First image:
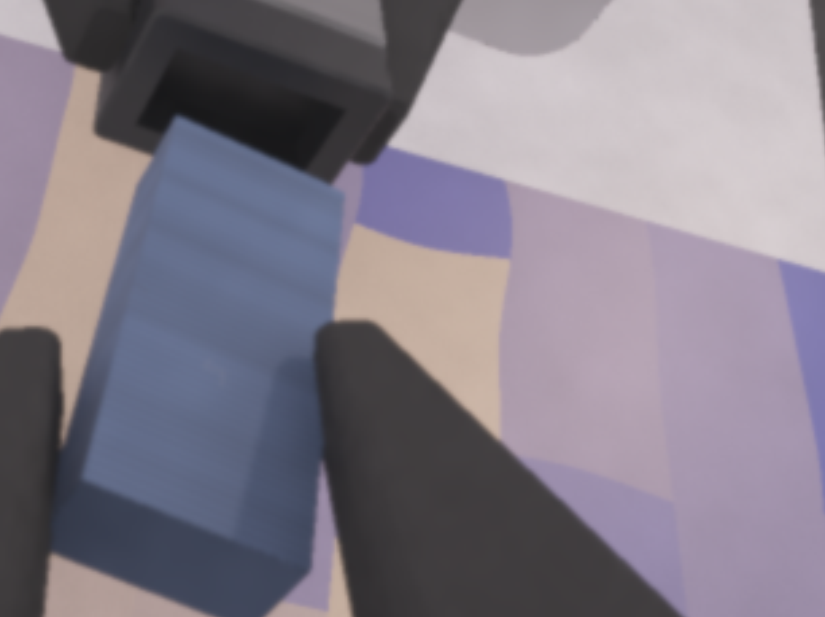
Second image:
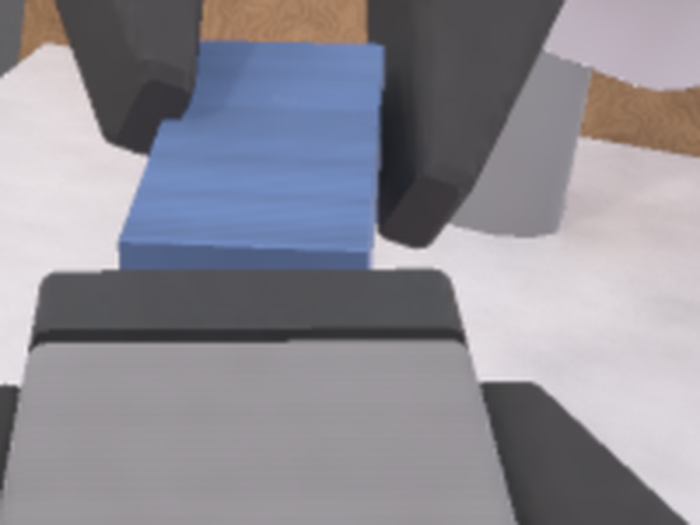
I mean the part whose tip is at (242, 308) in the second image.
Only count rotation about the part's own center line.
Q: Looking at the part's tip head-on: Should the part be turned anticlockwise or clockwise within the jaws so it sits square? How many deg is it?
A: 24° clockwise
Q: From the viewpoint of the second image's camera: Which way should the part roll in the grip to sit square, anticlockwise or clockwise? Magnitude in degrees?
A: 24° clockwise
